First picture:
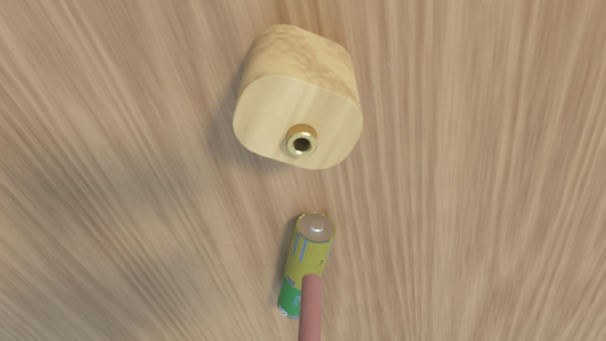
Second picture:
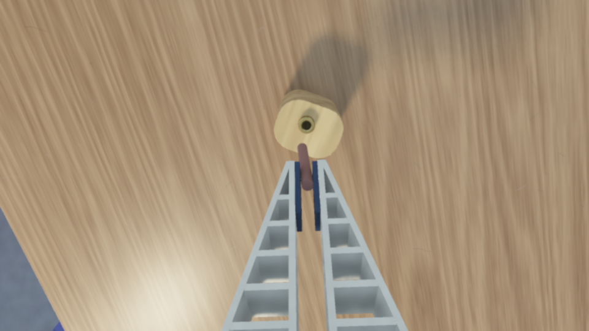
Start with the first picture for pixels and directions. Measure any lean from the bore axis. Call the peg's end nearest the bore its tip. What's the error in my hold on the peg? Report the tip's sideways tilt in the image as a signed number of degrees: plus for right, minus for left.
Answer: 2.6°

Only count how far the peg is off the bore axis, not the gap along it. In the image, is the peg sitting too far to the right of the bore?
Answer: Yes

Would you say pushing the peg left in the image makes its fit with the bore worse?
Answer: No

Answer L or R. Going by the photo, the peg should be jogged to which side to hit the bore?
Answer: L

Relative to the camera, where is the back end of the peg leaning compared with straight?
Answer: Toward the camera

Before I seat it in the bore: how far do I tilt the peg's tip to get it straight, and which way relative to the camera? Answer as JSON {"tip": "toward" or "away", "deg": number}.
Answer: {"tip": "toward", "deg": 4.8}

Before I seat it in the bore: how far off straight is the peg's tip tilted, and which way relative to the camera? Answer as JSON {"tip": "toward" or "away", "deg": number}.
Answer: {"tip": "away", "deg": 4.8}

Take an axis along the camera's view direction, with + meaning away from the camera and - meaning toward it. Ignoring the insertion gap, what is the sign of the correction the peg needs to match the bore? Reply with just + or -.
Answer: -

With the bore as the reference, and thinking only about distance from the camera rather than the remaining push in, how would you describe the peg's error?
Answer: Further from the camera than the target
